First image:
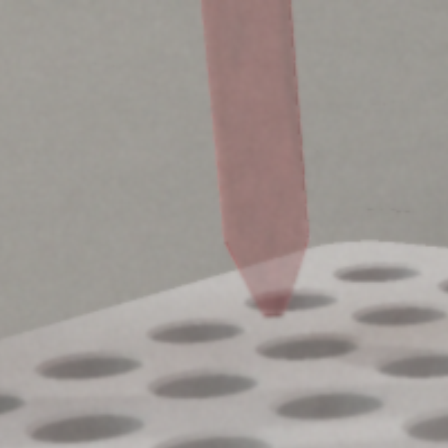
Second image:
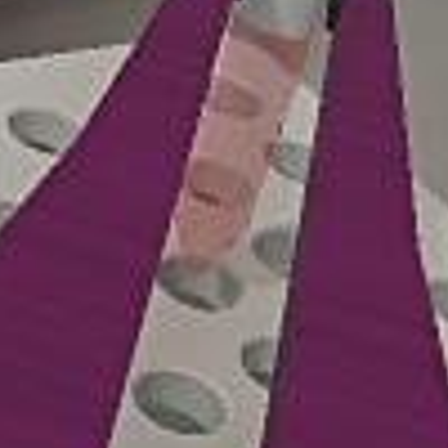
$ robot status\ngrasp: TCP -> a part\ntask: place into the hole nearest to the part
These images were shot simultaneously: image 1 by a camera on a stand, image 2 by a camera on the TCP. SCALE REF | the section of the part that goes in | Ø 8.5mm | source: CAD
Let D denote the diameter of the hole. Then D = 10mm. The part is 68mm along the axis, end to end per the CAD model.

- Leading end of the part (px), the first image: (273, 315)
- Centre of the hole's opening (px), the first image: (309, 346)
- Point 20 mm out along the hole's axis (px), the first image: (289, 145)
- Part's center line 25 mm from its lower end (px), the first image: (251, 58)
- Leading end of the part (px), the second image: (192, 271)
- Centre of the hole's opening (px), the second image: (199, 280)
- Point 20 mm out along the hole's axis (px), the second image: (251, 139)
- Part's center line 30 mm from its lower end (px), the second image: (269, 44)
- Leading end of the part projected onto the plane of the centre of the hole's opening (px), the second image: (184, 293)
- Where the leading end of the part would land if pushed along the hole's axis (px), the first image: (276, 345)
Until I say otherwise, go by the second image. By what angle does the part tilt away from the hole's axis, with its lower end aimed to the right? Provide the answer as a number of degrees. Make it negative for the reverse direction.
1
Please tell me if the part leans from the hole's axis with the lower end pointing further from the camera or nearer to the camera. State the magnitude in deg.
Nearer, 1 degree
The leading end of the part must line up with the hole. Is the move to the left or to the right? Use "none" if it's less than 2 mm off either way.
none
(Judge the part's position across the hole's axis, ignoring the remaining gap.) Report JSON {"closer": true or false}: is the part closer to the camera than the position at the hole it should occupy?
{"closer": true}
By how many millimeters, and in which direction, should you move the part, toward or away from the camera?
3.4 mm away from the camera
